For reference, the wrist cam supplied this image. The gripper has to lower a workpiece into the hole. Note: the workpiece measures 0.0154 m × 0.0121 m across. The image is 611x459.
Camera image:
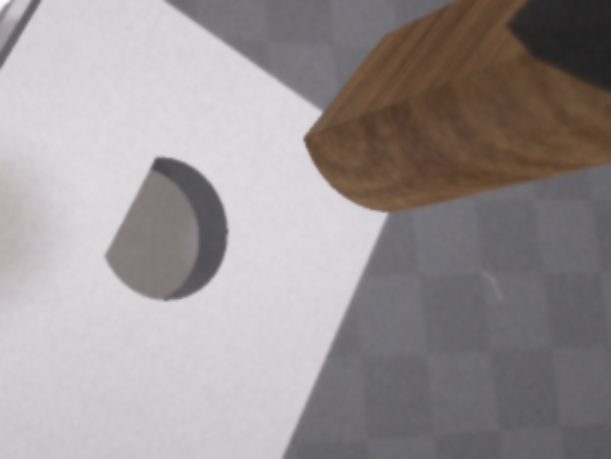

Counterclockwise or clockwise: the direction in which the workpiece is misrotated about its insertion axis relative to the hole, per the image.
clockwise
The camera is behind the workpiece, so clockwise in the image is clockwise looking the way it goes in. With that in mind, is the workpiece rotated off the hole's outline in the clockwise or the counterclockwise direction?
It's rotated off in the clockwise direction.
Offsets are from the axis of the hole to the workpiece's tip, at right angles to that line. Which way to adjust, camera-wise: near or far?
Near.
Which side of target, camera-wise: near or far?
Far.
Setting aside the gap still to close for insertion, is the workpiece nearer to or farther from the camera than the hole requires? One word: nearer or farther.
farther
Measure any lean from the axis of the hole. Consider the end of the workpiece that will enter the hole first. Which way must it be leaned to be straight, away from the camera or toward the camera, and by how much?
Toward the camera, 3°
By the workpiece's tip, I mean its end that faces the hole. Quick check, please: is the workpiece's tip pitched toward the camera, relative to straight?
No
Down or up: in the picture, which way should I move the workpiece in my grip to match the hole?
down
